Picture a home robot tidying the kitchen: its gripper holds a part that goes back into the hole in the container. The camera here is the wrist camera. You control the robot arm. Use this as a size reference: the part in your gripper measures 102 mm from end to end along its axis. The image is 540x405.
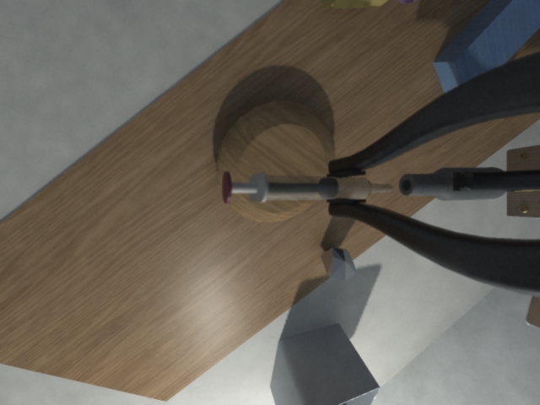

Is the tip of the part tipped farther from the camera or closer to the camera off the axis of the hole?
farther
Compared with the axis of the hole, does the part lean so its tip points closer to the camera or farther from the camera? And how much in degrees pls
farther, 11.0°
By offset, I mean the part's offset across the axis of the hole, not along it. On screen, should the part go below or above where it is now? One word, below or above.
above
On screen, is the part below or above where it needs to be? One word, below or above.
below
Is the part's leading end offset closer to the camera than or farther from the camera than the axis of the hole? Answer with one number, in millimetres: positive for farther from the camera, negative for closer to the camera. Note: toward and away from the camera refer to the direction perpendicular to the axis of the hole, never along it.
9
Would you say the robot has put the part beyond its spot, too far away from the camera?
Yes
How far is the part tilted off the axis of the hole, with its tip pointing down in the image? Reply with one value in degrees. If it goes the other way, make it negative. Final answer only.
1.2
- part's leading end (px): (389, 188)
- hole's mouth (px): (406, 184)
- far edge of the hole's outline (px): (401, 185)
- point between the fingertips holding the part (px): (333, 188)
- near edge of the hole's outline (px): (410, 184)
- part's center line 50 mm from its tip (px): (320, 187)
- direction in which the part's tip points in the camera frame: [0.93, -0.02, 0.38]
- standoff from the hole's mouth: 4 mm
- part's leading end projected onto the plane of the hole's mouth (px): (395, 188)
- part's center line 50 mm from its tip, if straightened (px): (312, 189)
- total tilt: 11.0°
